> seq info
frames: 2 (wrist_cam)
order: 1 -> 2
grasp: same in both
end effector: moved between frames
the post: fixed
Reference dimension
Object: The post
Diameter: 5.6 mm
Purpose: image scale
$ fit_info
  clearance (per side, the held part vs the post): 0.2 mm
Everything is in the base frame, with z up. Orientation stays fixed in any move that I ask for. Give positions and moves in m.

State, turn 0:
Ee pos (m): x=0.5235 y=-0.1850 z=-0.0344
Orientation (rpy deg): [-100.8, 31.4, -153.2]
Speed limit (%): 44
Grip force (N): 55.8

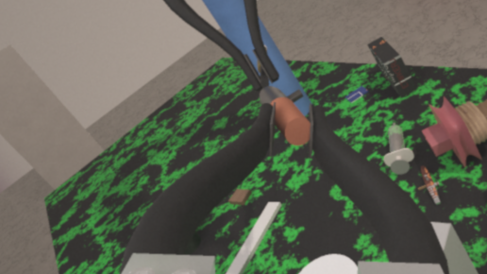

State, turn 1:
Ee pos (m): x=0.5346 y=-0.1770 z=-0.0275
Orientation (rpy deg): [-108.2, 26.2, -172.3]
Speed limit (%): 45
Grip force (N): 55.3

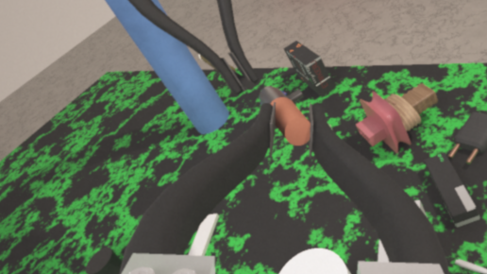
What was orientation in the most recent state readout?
[-108.2, 26.2, -172.3]
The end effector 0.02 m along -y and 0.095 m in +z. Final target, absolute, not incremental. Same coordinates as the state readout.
x=0.5346 y=-0.1970 z=0.0675
